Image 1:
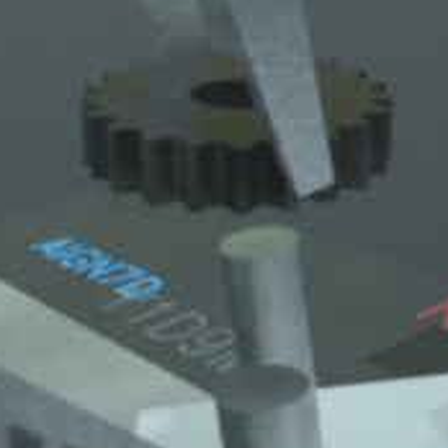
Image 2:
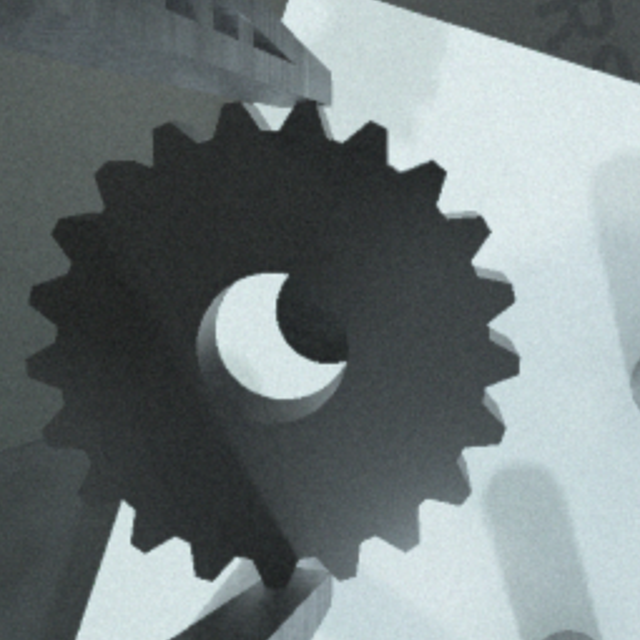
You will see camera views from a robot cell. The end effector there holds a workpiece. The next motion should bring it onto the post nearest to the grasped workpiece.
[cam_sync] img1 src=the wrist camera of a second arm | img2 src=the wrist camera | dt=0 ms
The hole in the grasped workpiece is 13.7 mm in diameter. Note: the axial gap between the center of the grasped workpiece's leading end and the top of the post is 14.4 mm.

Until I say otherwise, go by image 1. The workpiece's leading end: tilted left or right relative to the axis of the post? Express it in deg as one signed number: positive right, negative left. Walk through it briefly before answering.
Leading end at (237, 155)
10 mm back along its center line: (236, 89)
If it were straight, that would be at (228, 89)
The difference has a component of 8.3 px right
At about 6.95 px/mm, that's 8.3 / 6.95 = 1.2 mm
Its back end leans asin(1.2 / 10) = 7° that way, so its leading end points left
Answer: -7

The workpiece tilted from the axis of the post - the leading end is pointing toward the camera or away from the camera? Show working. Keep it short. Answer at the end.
If it were straight, the workpiece would be seen about 71° from end-on
It's seen about 70° from end-on
Its back end leans 71 - 70 = 1° toward the camera, so its leading end points away from the camera
Answer: Away

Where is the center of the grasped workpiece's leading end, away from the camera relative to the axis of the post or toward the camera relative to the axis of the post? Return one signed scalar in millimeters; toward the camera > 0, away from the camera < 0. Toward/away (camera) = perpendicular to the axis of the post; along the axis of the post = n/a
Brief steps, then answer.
Leading end at (237, 155), post at (258, 242)
Gap along the axis ≈ 14.4 mm
Pushed straight on, it lands at (249, 246)
Its miss has a component of 3.1 px toward the camera
Scale that way ≈ 2.5 px/mm
Offset = 3.1 / 2.5 = 1.2 mm
Answer: 1.2

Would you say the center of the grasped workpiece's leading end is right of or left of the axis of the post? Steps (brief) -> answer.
Leading end at (237, 155), post at (258, 242)
Gap along the axis ≈ 14.4 mm
Pushed straight on, it lands at (249, 246)
Its miss has a component of 9.4 px left
Scale that way ≈ 6.56 px/mm
Offset = 9.4 / 6.56 = 1.4 mm
Answer: Left

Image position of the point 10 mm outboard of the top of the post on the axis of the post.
(250, 179)

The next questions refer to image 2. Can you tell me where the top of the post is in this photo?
(327, 310)

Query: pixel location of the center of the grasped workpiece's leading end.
(284, 331)

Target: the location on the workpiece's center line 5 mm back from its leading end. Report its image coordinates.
(278, 340)

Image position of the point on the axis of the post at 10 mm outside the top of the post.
(310, 319)

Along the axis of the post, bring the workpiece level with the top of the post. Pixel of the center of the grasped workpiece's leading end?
(312, 317)

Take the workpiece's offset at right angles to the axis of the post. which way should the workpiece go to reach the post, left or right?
right
